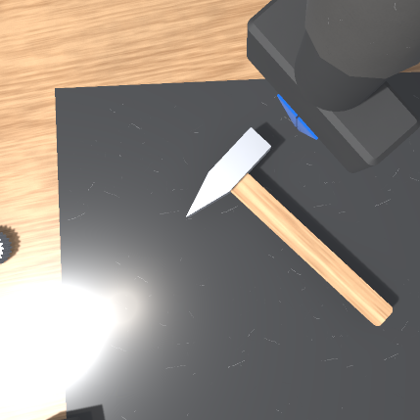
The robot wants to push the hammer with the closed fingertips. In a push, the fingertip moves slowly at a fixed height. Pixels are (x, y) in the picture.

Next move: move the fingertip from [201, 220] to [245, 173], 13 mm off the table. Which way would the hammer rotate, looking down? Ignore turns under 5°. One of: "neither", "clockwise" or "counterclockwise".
neither
